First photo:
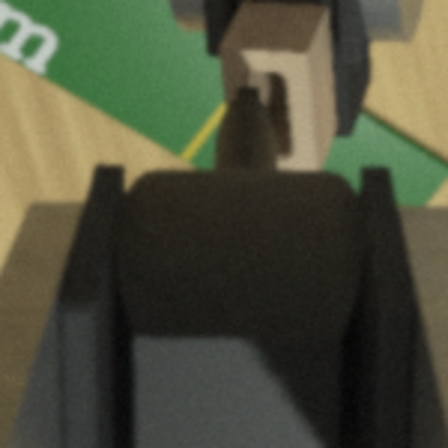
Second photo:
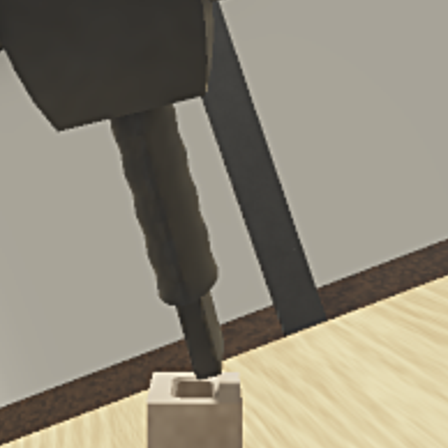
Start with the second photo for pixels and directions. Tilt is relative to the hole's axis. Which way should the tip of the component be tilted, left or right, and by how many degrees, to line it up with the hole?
Left, 14.4 degrees
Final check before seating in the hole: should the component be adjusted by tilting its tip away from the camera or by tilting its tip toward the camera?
It should be adjusted by tilting its tip 12.1° toward the camera.
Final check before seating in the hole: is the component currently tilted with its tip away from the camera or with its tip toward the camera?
It is tilted with its tip 12.1° away from the camera.
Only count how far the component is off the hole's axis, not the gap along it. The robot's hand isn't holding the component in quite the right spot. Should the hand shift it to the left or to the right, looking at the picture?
It should shift it to the left.
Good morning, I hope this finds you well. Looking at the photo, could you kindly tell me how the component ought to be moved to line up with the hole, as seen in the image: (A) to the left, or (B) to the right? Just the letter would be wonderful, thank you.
A
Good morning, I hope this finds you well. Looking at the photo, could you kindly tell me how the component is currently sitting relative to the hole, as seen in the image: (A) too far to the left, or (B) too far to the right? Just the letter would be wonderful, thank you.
B
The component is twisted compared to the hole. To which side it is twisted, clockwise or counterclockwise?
Clockwise
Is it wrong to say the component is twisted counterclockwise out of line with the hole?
Yes
